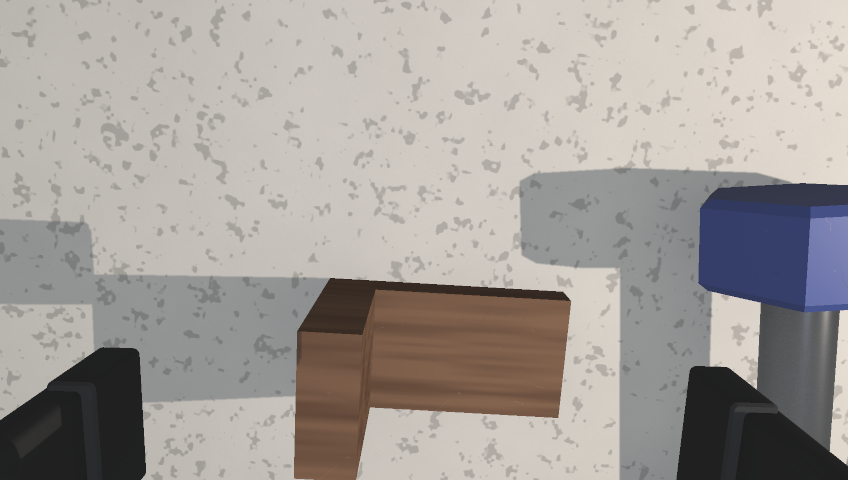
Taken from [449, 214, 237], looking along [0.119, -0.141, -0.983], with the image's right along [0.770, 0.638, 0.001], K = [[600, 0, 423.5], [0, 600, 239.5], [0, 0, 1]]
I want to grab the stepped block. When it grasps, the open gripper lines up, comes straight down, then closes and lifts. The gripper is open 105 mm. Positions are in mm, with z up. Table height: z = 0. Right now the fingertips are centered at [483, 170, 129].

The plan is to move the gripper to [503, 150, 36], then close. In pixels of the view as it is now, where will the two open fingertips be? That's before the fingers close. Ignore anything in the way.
[279, 363] and [573, 372]

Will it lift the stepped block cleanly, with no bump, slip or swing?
Yes

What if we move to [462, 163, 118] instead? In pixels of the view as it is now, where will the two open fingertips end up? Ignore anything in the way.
[64, 352] and [564, 368]

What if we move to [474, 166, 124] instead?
[103, 388] and [624, 404]

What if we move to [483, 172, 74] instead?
[238, 315] and [606, 327]

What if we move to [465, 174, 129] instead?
[76, 342] and [629, 360]
